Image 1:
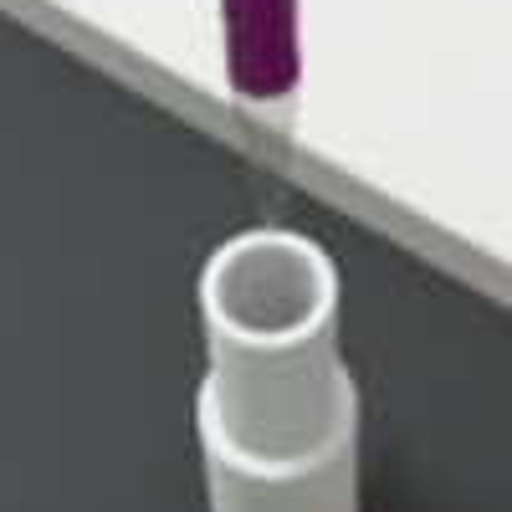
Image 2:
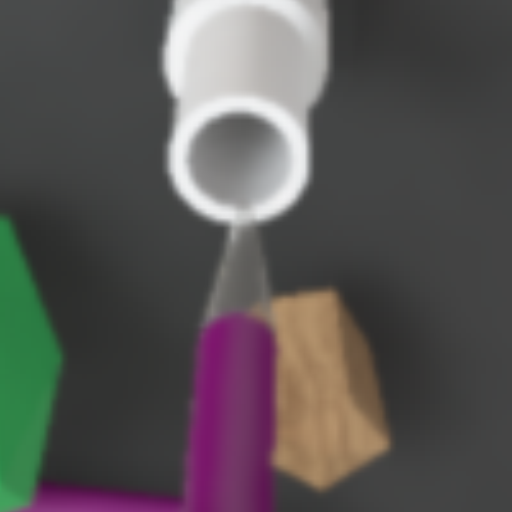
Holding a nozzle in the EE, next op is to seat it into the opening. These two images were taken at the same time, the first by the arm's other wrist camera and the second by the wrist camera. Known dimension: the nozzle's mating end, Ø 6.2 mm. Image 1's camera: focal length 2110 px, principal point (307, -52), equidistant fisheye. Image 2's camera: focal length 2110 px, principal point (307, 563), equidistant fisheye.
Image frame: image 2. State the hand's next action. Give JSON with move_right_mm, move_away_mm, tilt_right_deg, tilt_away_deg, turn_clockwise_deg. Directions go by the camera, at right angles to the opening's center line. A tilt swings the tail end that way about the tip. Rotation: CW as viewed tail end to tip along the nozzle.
{"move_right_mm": -1.0, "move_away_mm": 0.1, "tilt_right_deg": 0, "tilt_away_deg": 0, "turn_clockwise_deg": 0}
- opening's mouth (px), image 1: (268, 288)
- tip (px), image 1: (274, 231)
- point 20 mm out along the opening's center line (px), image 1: (260, 177)
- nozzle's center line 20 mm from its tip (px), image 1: (266, 110)
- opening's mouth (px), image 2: (239, 160)
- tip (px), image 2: (246, 207)
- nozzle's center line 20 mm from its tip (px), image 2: (240, 311)
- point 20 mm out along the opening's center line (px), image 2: (232, 253)
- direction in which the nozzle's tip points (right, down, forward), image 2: [0.00, -0.57, 0.82]
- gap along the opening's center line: 10.6 mm
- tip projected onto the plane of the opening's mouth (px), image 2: (249, 159)
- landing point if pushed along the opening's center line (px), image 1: (278, 287)

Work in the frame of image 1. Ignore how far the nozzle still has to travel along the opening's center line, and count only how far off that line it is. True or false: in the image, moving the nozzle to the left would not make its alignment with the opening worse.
True
